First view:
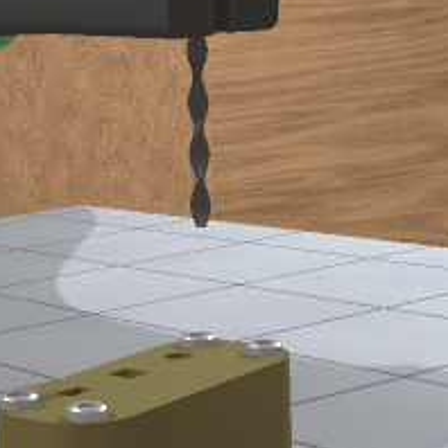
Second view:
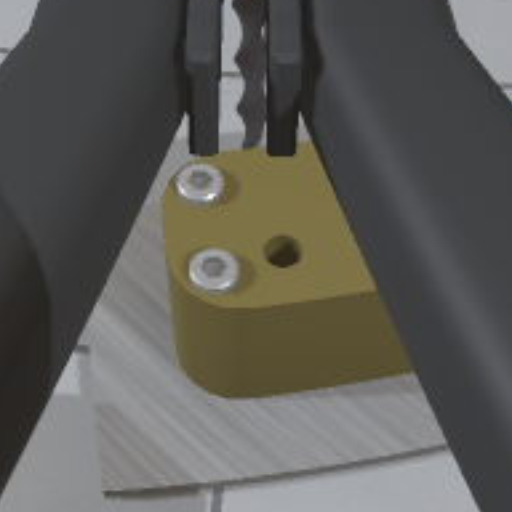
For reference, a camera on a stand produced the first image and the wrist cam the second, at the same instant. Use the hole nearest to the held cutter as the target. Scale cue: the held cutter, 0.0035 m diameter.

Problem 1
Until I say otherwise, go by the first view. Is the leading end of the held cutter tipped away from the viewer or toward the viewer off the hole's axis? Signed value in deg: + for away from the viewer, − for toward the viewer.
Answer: -1
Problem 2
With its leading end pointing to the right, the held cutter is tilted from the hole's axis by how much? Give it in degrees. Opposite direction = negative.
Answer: -1
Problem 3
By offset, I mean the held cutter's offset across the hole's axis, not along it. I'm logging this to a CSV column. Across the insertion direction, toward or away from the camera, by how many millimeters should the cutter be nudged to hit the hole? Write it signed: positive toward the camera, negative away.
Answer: 1.3
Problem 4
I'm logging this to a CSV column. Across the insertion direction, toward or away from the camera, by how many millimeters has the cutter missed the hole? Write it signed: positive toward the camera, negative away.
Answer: -1.3
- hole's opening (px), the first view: [178, 356]
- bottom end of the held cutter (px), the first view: [200, 226]
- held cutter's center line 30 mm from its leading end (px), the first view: [196, 48]
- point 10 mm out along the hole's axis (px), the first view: [176, 299]
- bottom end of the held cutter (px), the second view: [252, 139]
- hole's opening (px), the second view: [282, 251]
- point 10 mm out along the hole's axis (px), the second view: [285, 211]
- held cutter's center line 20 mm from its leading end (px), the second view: [249, 26]
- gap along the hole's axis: 22.1 mm
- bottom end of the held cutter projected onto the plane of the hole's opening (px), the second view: [250, 235]
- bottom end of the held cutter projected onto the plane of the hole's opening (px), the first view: [205, 353]
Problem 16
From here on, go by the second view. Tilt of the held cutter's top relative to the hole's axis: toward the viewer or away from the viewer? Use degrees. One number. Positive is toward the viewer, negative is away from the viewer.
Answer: 1
